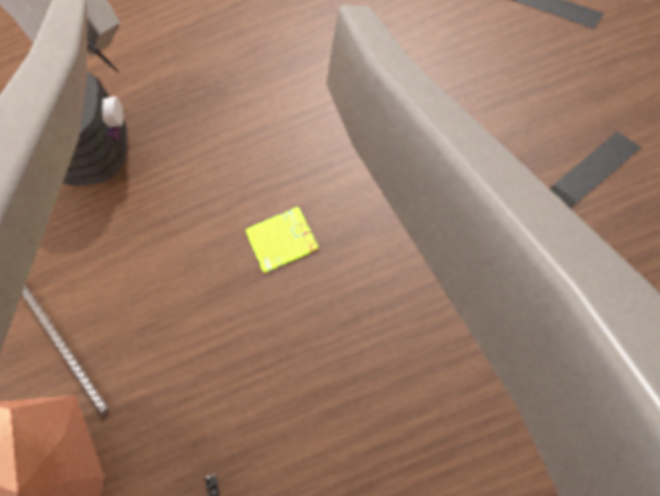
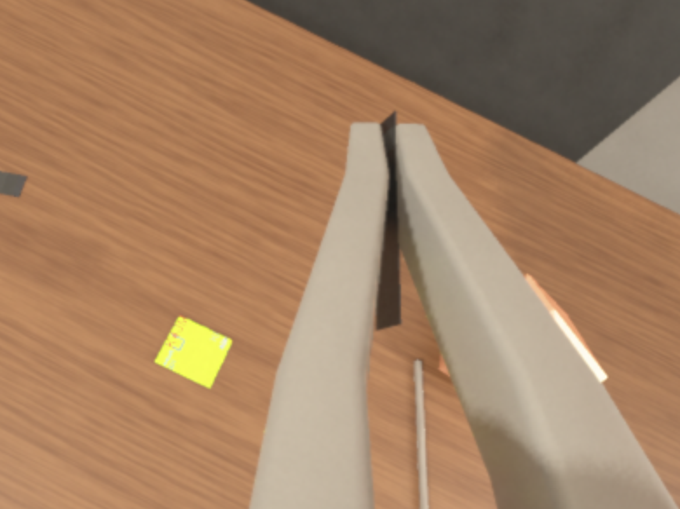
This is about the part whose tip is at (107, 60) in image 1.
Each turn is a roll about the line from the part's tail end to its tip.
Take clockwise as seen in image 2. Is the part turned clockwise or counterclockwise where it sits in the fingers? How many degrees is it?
20 degrees clockwise
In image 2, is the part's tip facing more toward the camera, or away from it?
away
